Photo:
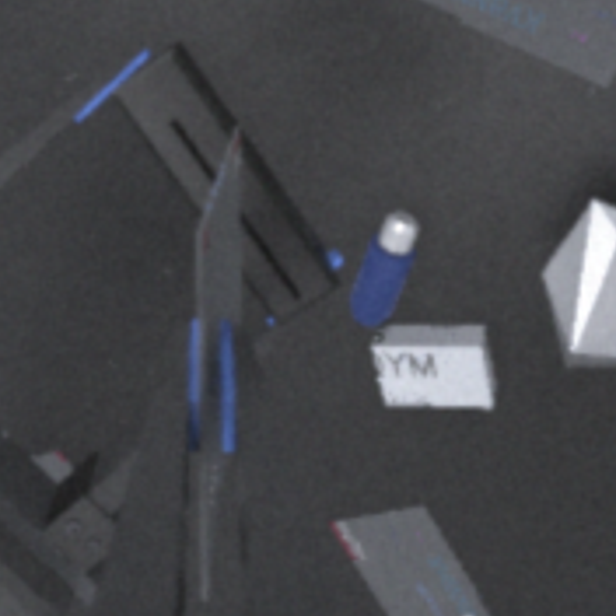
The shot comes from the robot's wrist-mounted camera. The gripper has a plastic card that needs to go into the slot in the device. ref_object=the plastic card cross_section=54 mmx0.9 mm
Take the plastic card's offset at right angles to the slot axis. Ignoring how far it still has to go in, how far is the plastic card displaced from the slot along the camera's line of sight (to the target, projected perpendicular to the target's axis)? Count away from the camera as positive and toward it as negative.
+4 mm
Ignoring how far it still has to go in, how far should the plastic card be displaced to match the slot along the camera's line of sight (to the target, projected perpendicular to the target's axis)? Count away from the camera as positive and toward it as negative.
-4 mm
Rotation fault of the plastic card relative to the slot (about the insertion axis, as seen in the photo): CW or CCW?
CW
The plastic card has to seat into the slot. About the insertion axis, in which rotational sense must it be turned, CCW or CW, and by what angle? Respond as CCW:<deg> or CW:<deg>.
CCW:34
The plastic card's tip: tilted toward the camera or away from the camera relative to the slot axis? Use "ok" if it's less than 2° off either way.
ok
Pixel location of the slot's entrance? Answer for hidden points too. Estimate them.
[237, 211]
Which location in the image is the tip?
[238, 238]
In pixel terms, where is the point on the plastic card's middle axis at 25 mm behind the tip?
[231, 274]
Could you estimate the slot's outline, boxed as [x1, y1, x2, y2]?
[172, 122, 299, 297]
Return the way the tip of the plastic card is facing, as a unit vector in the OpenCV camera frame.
[0.09, -0.17, 0.98]
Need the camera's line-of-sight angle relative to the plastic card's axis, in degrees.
17
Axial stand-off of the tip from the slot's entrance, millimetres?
Hard to tell when looking along the axis: probably 0 to 17 mm. A look from the side would settle it.
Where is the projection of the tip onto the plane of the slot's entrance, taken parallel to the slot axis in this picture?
[237, 227]
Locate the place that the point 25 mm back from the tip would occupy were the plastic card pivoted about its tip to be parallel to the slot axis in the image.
[241, 272]
